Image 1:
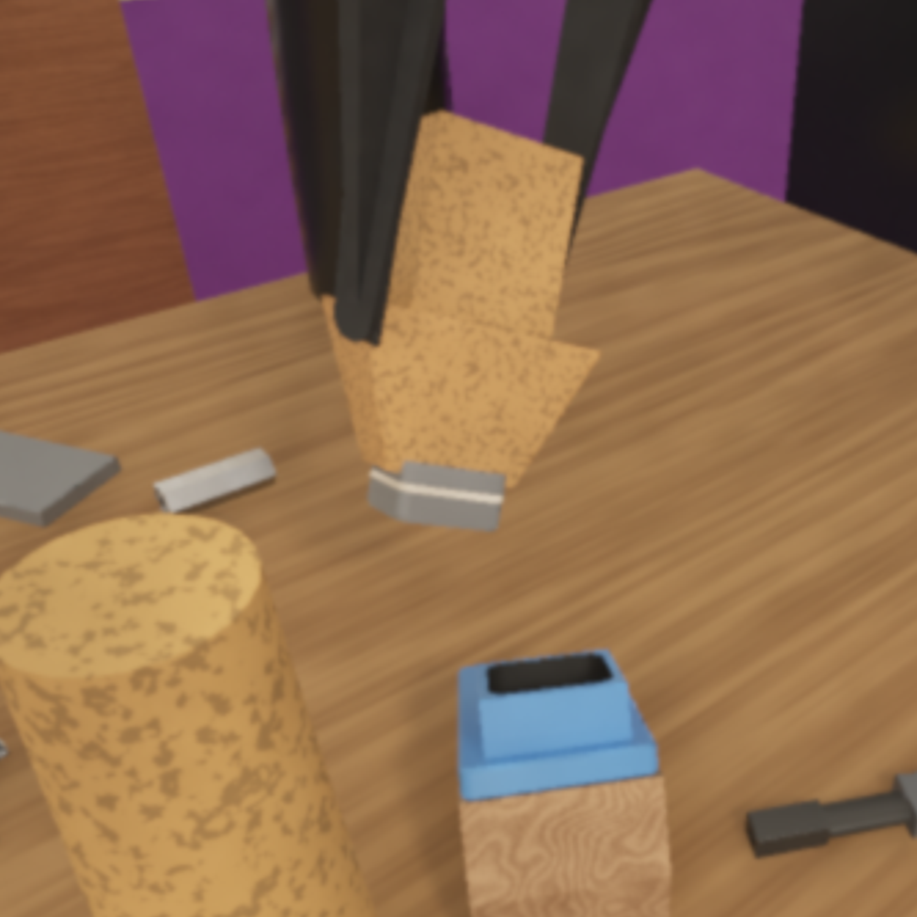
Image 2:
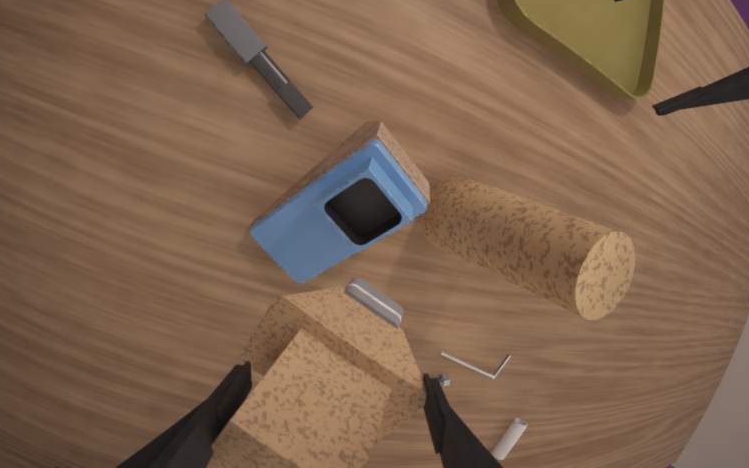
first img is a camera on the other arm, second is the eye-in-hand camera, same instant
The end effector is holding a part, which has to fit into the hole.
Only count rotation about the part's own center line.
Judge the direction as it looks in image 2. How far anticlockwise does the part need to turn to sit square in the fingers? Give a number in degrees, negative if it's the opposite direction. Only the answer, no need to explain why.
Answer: 29.7
